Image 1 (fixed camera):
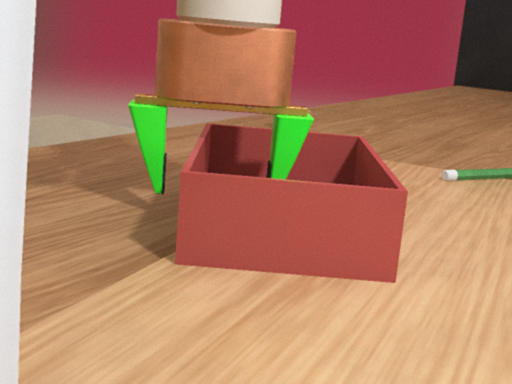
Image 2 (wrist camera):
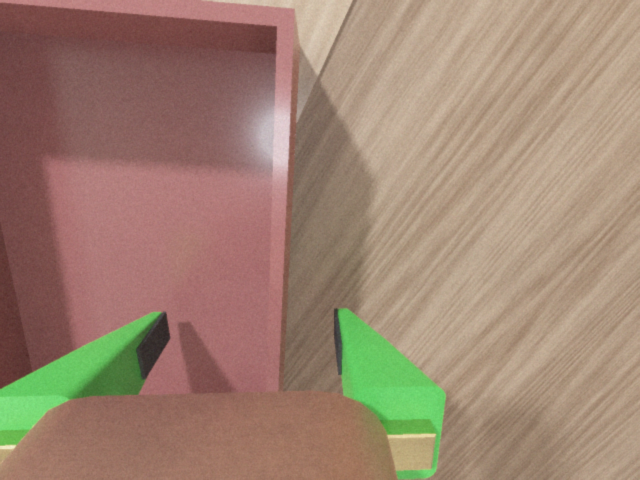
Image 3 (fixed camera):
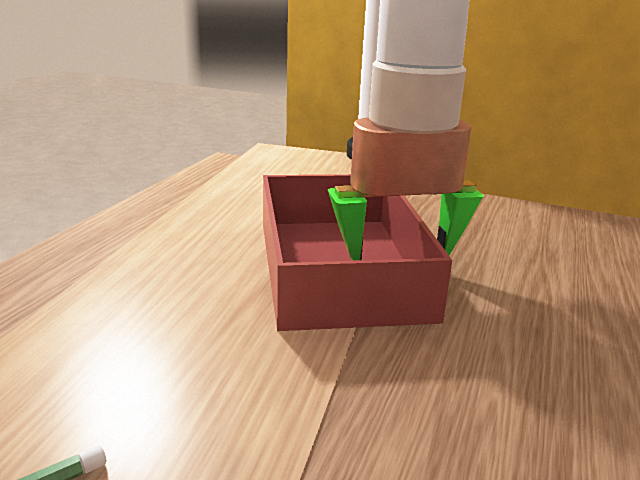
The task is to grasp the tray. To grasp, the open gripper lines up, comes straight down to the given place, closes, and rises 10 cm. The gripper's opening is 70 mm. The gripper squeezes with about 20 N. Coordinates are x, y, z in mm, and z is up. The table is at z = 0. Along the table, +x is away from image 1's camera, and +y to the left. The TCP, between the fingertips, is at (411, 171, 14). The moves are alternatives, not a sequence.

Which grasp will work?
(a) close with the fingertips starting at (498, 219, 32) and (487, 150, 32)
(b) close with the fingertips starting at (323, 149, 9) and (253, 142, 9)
(b)

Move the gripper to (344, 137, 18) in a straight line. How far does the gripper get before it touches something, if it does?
About 44 mm

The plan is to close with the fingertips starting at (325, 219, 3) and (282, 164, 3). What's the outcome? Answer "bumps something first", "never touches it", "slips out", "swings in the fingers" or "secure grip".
slips out

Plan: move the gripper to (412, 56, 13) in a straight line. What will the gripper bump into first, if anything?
The tray

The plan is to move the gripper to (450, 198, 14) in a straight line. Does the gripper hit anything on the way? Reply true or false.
false

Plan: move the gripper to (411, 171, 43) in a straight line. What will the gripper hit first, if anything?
Nothing

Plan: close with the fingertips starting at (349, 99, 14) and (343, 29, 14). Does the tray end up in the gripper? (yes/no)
yes

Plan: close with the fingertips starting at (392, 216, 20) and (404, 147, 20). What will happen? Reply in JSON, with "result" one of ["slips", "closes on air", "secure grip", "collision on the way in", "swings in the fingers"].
{"result": "secure grip"}

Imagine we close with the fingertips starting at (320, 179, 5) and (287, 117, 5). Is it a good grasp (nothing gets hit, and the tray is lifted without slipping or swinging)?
No
